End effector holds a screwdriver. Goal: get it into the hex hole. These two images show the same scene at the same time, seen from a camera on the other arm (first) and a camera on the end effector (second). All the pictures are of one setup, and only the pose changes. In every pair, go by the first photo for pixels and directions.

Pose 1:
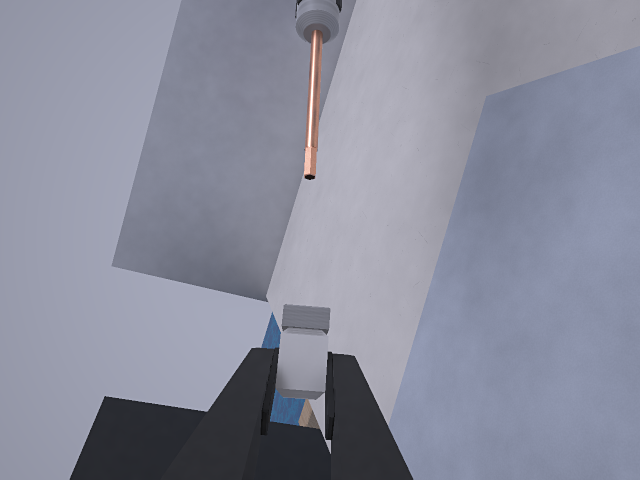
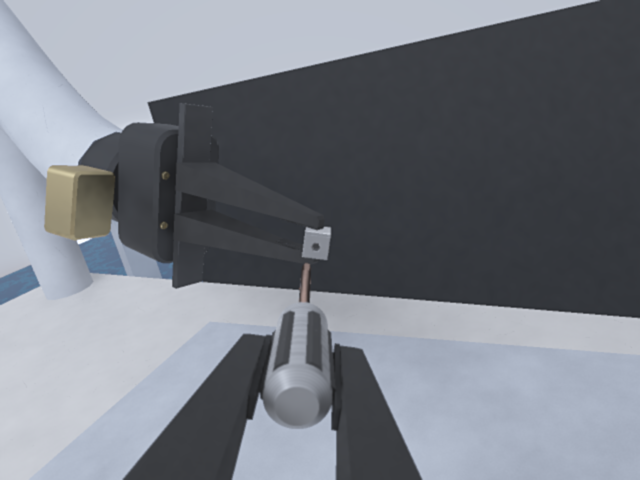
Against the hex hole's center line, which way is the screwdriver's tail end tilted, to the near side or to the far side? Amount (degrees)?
1.3° to the far side

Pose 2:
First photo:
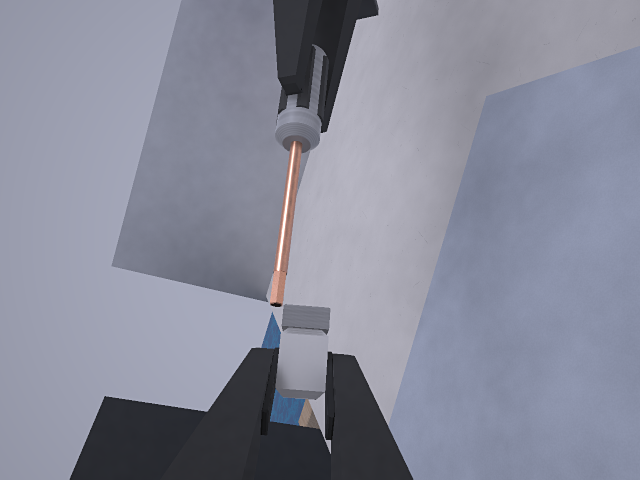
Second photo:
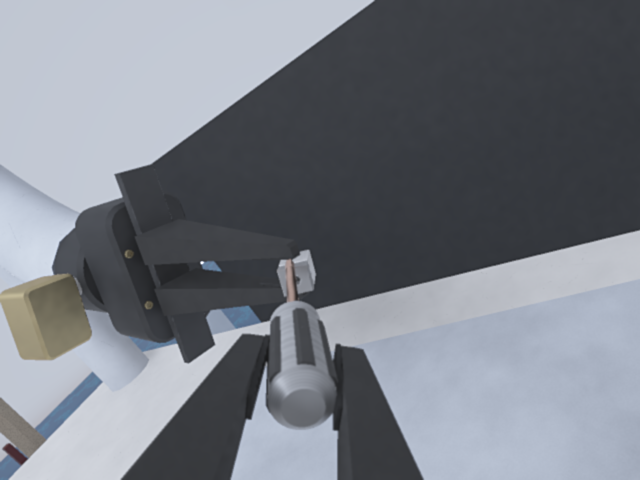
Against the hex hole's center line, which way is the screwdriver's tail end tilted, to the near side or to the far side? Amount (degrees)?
7.1° to the far side

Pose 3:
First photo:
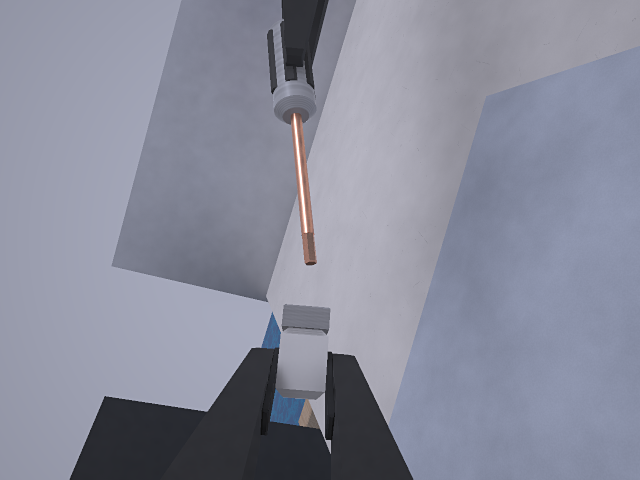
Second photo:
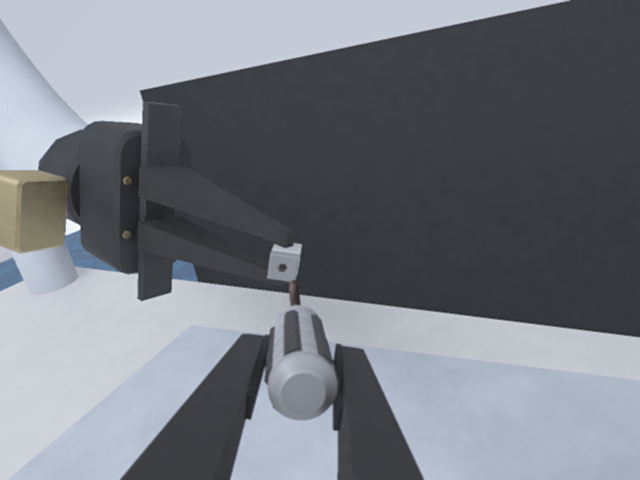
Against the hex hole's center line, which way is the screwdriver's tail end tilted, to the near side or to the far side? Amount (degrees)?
5.0° to the far side

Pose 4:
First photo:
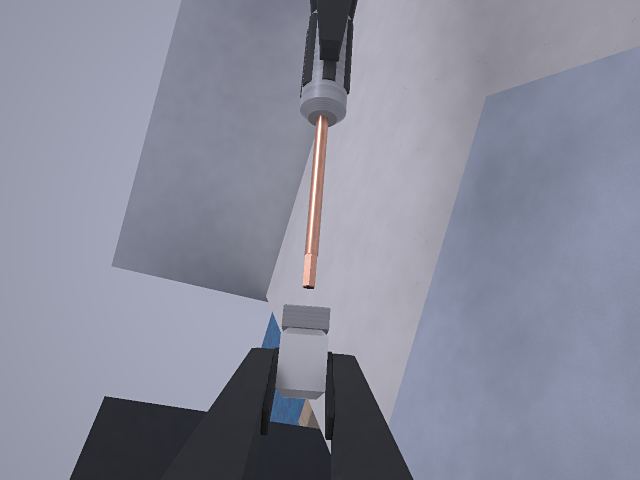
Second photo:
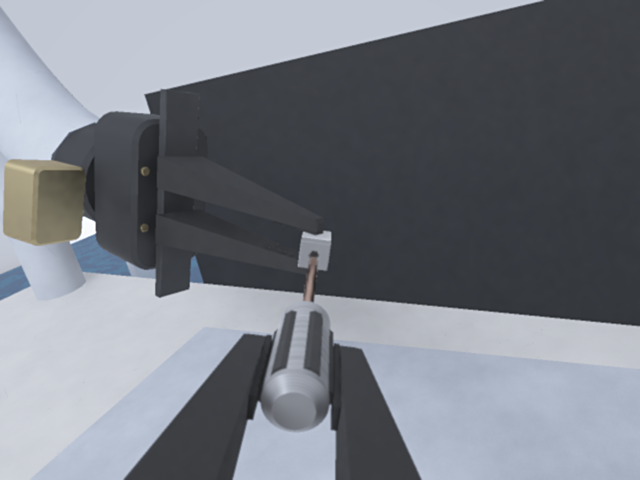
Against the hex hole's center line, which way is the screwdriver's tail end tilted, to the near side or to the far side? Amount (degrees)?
0.0°

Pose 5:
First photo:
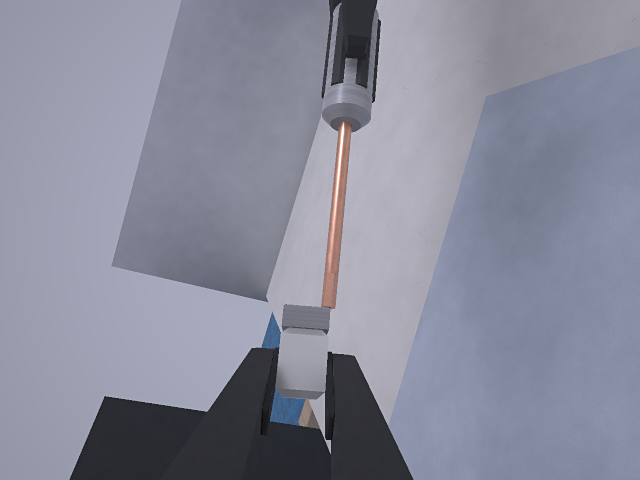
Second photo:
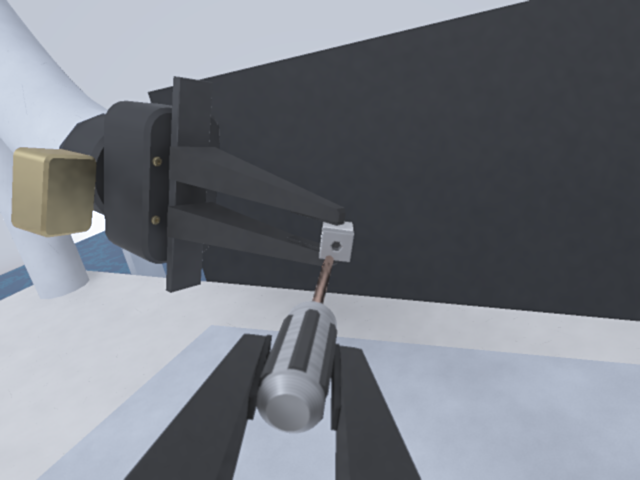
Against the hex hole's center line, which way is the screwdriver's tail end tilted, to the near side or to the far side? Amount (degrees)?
4.4° to the near side
